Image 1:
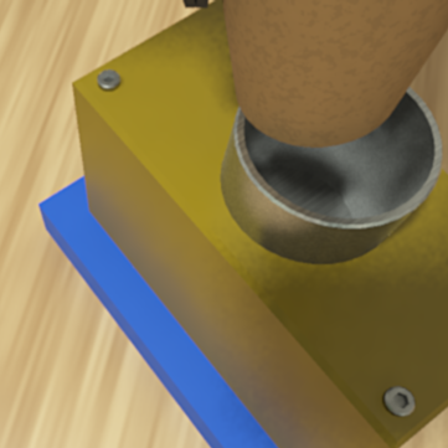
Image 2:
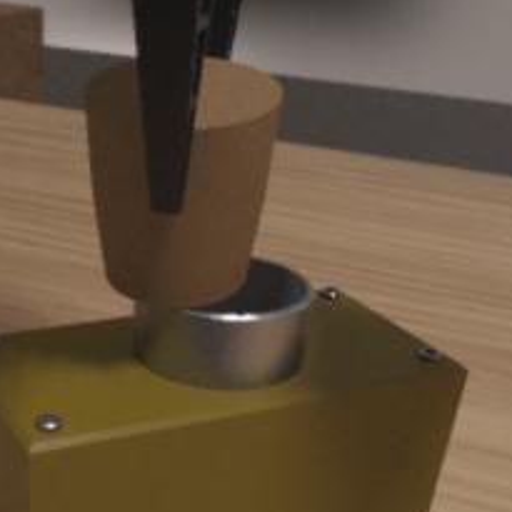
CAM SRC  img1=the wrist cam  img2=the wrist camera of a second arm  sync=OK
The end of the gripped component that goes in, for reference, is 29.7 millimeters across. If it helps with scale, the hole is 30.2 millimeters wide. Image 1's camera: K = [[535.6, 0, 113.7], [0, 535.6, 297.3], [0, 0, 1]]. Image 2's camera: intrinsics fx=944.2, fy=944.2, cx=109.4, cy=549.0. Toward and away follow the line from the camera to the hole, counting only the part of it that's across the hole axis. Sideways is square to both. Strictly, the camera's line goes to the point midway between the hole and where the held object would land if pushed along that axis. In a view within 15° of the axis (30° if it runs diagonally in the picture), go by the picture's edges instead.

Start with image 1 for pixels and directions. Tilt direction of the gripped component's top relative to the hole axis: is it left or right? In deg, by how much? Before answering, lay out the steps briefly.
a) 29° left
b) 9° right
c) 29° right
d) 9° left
Leading end at (316, 81)
10 mm back along its center line: (327, 31)
If it were straight, that would be at (338, 31)
The difference has a component of 10.2 px left
At about 6.98 px/mm, that's 10.2 / 6.98 = 1.5 mm
Its top leans asin(1.5 / 10) = 9° that way, so its leading end points right
So: d
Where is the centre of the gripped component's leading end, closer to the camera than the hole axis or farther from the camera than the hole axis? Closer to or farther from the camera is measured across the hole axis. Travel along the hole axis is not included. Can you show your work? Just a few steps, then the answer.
Image 1: leading end at (316, 81), hole at (338, 135)
Image 2: leading end at (175, 271), hole at (224, 282)
Let g be the gap along the axis, d the offset away from image 1's camera, and s the offset to the right in image 1
s ≈ -7.1 mm
In image 1 it looks 5.9 mm out along the axis: 0.66 g + 0.75 d + 0.04 s = 5.9
In image 2 it looks 1.2 mm out along the axis: 0.94 g + 0.19 d + 0.29 s = 1.2
Solving: g = 2.2 mm, d = 6.3 mm
So: Farther
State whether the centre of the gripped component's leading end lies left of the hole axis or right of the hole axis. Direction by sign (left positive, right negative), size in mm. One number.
7.1
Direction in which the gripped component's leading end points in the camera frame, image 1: [0.18, 0.35, 0.92]
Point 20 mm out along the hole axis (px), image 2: (237, 169)
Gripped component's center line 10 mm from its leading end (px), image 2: (177, 218)
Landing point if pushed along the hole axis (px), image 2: (174, 282)
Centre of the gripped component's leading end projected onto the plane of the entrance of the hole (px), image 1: (311, 90)
